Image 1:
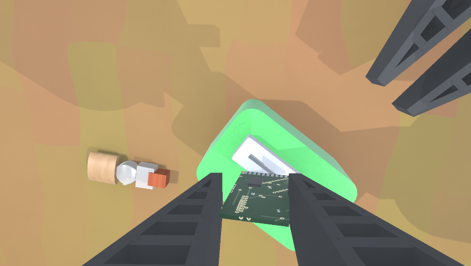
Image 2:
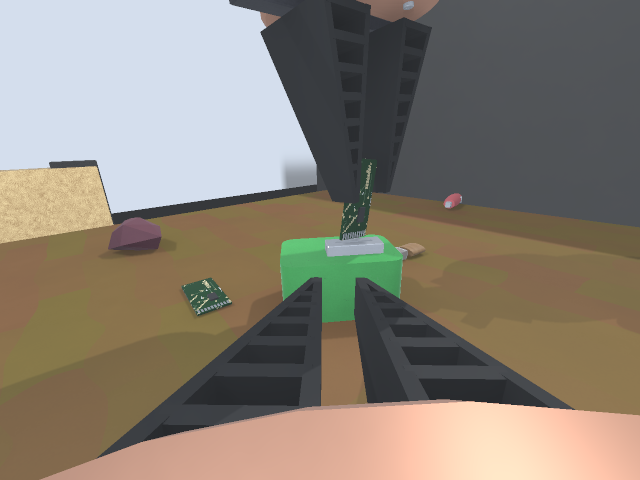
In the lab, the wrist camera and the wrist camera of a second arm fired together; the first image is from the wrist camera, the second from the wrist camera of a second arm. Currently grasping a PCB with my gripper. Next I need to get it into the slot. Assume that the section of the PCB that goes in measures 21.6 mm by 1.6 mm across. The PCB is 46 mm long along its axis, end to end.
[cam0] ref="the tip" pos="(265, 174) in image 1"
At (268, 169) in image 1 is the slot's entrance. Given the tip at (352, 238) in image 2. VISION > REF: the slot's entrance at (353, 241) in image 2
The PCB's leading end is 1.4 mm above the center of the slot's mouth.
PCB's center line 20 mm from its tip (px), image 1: (261, 190)
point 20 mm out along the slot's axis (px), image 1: (270, 188)
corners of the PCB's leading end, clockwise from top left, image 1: (242, 170), (289, 175), (289, 178), (242, 174)
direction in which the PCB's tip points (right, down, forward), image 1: [0.18, -0.16, 0.97]
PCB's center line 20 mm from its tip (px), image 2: (357, 205)
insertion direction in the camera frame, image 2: [0.03, 0.95, 0.33]
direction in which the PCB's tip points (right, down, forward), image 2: [-0.10, 0.95, 0.31]
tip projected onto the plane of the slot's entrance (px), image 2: (352, 240)
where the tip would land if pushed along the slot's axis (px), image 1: (265, 173)
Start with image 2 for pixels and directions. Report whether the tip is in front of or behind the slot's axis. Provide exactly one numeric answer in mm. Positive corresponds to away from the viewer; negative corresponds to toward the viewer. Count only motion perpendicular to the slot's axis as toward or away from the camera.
+2.2
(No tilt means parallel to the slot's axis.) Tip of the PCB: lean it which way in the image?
Right
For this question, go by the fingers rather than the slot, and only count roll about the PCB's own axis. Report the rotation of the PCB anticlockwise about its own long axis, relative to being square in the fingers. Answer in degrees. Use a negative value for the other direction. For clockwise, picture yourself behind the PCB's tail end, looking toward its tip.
-2
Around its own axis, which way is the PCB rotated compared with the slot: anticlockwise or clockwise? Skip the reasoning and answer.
anticlockwise
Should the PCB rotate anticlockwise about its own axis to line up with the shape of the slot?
no
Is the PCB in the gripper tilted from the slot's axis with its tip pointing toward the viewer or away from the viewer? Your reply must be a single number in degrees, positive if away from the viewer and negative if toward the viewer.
-2
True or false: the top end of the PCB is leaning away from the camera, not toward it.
True
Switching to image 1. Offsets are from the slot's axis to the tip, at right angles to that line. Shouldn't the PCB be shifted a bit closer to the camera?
Yes
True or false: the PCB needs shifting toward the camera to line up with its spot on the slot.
True
